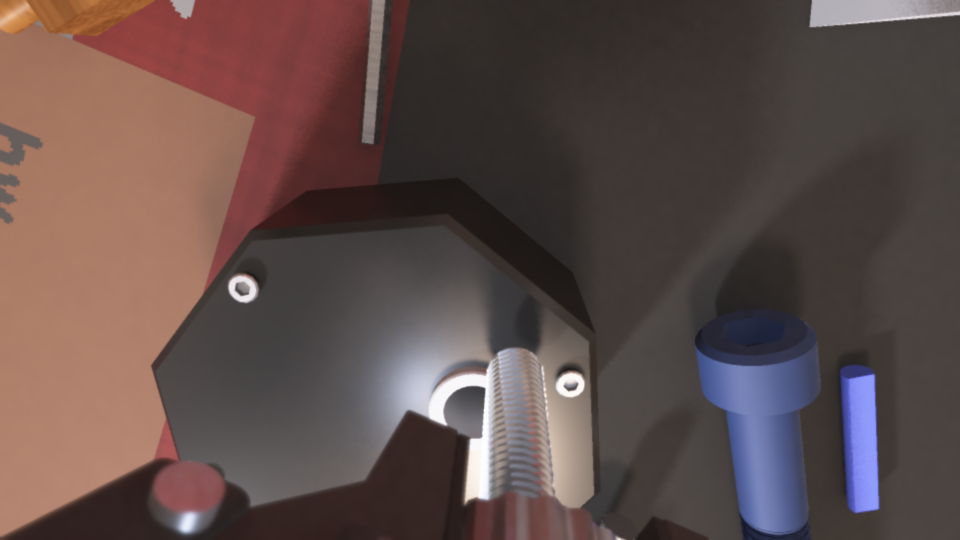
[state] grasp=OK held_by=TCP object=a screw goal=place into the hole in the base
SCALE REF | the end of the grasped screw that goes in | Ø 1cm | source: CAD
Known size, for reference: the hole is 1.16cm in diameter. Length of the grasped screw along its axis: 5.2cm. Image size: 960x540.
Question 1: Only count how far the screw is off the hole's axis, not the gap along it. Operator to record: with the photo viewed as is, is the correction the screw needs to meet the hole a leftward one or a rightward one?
Leftward
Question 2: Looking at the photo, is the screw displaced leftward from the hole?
No
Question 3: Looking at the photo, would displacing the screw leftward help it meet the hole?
Yes
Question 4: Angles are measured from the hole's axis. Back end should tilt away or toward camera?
toward
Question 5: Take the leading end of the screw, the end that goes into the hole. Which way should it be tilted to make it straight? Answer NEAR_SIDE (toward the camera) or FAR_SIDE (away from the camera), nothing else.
FAR_SIDE
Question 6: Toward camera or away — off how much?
10.1 mm toward the camera.
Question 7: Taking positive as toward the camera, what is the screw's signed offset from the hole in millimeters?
+10.1 mm
